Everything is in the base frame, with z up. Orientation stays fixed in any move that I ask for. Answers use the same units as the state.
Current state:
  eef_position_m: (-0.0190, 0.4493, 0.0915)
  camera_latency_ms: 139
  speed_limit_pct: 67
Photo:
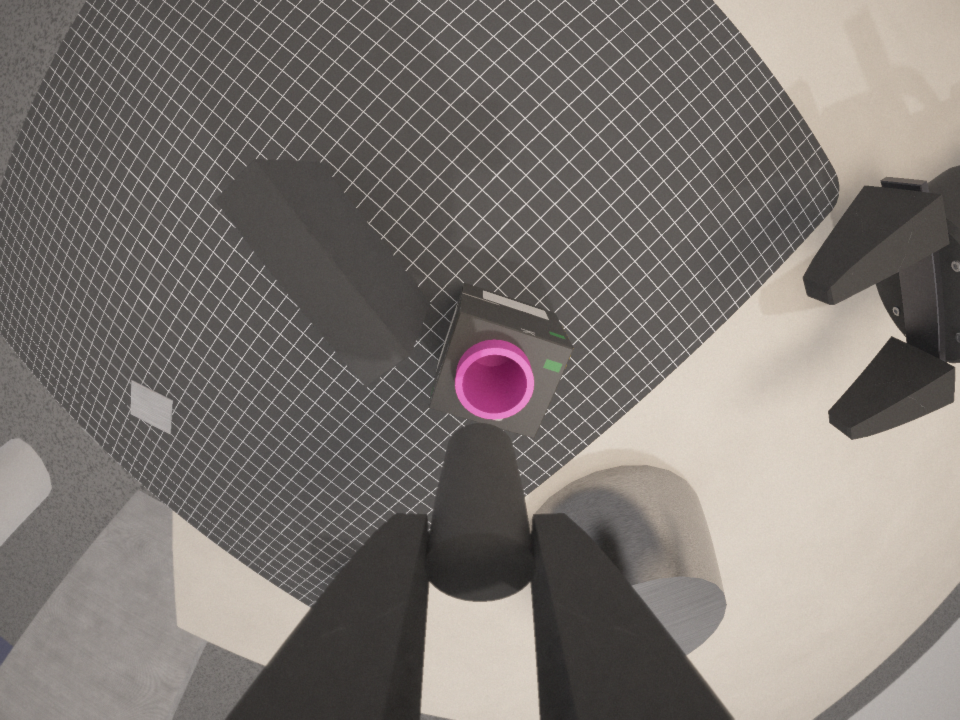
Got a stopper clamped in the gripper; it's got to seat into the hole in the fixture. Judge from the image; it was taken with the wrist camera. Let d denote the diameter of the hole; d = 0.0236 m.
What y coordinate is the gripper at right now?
0.4493 m
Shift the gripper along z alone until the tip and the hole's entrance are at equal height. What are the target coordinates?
(-0.0190, 0.4493, 0.0533)
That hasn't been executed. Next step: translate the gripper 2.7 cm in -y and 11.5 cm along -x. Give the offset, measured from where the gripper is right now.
(-0.1150, -0.0270, 0.0000)
